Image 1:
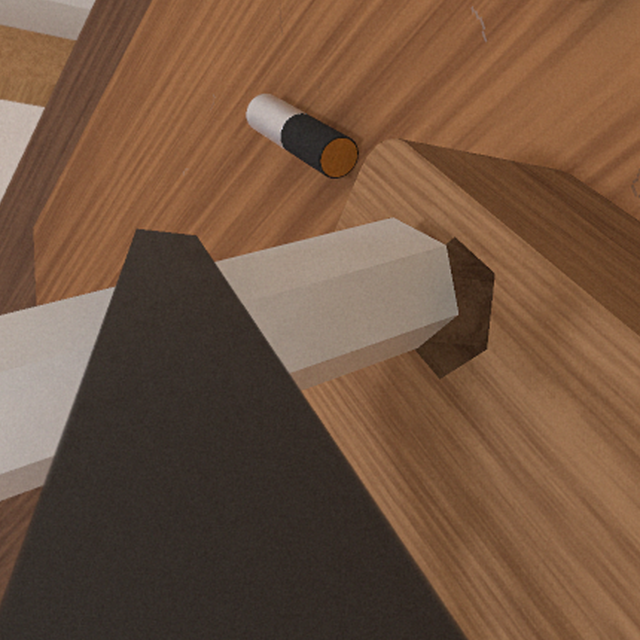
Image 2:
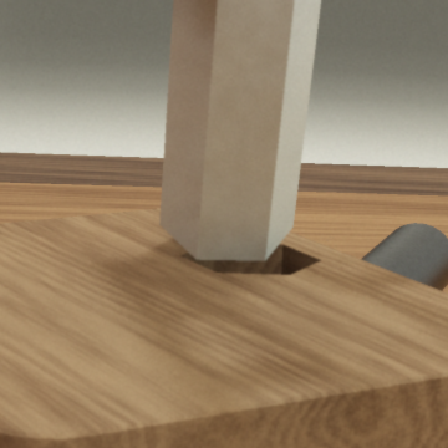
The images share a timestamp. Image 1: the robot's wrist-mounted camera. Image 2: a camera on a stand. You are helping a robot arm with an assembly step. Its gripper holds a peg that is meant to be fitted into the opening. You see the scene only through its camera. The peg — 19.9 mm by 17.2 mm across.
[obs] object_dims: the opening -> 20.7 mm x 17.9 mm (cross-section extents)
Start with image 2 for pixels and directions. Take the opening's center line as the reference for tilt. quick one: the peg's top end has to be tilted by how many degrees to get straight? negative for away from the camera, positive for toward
-21°
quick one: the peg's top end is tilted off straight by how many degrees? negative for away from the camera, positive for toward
+21°
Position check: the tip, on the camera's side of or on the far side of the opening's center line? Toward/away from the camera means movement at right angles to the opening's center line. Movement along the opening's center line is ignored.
far side
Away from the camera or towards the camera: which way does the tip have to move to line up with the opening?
towards
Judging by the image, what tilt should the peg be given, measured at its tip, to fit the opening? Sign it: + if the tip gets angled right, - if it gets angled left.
3°
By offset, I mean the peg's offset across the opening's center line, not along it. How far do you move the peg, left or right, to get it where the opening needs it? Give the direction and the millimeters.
3.8 mm right
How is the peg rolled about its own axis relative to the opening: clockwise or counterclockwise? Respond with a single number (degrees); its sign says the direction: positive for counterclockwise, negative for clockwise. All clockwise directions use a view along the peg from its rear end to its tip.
4
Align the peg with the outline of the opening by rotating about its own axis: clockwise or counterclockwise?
clockwise
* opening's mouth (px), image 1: [447, 308]
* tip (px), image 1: [405, 283]
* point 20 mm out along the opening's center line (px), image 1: [329, 294]
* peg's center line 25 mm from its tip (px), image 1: [281, 321]
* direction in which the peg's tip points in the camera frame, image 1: [0.82, -0.21, 0.54]
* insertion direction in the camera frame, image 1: [0.92, 0.10, 0.37]
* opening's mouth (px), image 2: [251, 258]
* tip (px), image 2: [226, 226]
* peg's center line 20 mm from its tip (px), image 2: [237, 108]
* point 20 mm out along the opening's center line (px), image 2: [257, 121]
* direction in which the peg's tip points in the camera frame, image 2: [-0.06, 0.78, 0.62]
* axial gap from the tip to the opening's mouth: 3.3 mm
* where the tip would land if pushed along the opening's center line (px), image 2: [225, 247]
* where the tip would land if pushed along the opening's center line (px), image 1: [423, 285]
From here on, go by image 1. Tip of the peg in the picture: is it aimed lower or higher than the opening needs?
higher
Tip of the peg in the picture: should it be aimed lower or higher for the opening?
lower
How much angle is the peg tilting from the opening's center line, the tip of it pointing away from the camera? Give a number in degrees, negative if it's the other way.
13
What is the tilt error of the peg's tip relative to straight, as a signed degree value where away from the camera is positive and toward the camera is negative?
+13°
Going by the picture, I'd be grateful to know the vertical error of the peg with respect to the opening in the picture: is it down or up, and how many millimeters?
Up, 2.9 mm
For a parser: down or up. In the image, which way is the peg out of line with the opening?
up
